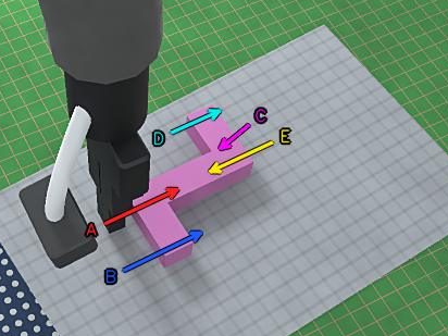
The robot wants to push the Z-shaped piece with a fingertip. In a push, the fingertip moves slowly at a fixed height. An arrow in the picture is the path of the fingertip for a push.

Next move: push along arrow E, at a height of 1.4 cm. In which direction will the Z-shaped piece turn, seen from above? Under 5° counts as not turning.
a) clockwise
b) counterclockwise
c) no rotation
c
